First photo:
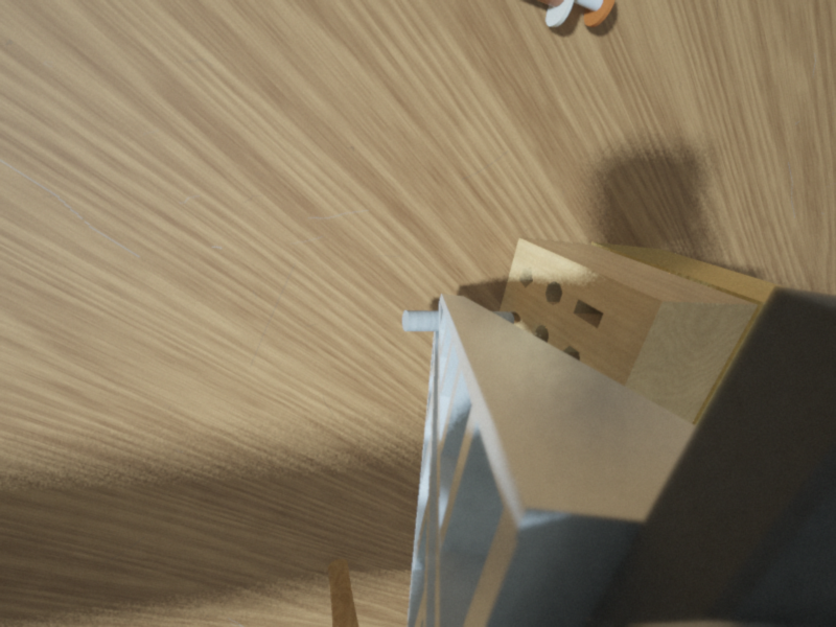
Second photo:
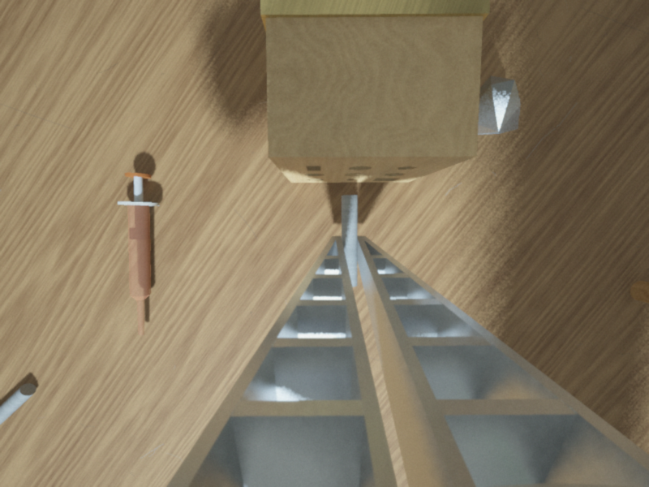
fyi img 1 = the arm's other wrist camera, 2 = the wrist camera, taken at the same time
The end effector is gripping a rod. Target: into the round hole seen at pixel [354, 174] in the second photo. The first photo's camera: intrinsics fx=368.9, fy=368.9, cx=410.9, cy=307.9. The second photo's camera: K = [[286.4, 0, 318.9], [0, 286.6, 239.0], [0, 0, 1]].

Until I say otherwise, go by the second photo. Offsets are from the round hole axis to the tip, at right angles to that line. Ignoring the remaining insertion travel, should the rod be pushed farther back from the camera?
No.
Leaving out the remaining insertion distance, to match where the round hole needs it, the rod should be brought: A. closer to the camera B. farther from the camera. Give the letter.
A
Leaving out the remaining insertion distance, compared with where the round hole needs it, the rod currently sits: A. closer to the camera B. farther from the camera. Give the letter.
B
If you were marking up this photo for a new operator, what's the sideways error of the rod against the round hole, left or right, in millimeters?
Left, 2.4 mm
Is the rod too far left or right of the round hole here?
left
